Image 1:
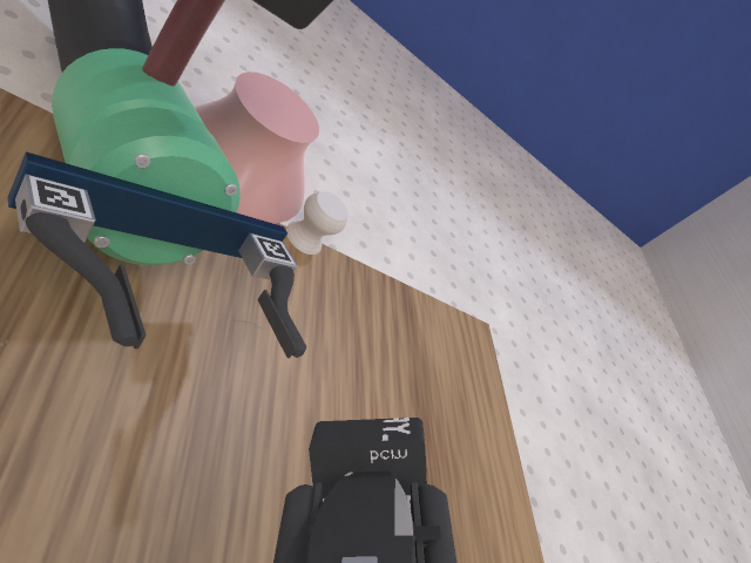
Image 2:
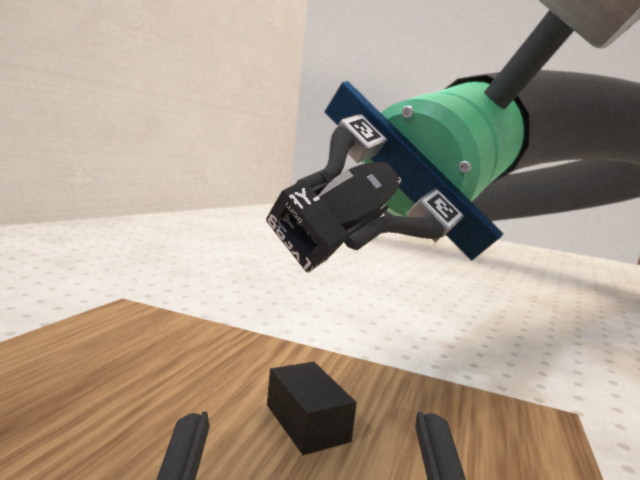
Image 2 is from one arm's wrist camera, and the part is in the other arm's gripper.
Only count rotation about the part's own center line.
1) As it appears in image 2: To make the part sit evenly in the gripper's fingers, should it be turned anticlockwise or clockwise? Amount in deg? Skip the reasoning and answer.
Anticlockwise, 4°
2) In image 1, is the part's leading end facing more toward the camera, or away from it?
Away
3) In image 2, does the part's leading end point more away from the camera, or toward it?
Toward
